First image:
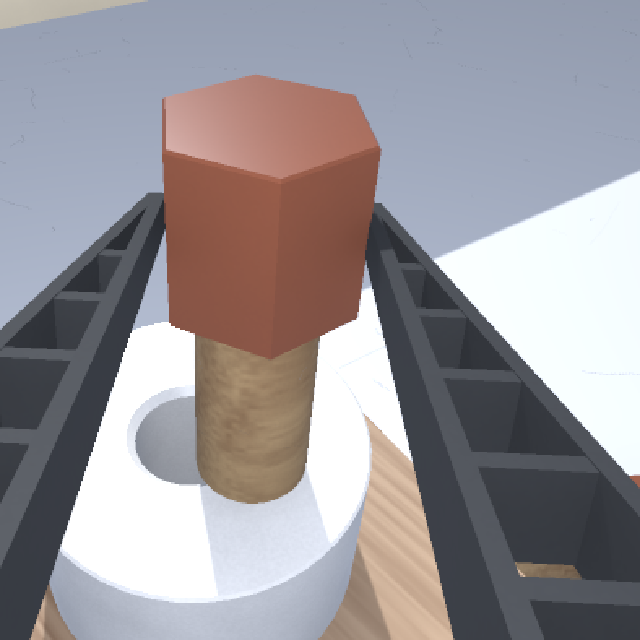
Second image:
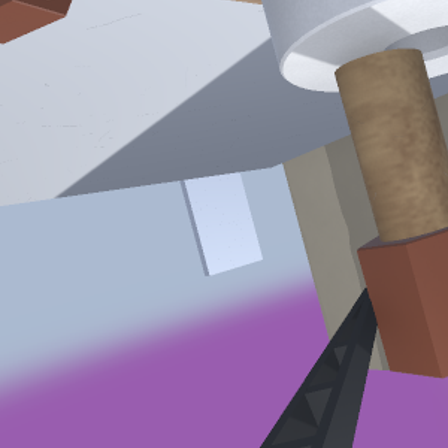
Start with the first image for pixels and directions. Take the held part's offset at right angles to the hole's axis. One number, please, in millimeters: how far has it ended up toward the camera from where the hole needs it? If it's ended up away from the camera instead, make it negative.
+9.3 mm
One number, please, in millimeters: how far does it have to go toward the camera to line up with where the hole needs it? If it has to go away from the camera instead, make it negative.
-9.3 mm
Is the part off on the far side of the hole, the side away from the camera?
No
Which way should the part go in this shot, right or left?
It should go left.
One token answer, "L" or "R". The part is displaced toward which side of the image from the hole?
R
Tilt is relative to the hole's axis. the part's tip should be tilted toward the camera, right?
no
